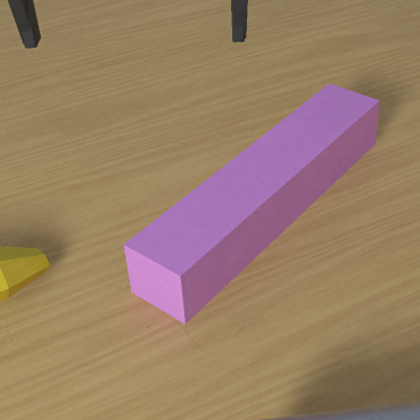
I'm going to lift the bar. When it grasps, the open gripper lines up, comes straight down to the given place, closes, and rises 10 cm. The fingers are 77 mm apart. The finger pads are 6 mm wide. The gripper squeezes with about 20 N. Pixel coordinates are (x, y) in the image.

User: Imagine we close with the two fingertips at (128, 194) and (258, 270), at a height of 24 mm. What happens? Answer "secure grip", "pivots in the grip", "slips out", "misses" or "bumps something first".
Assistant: secure grip
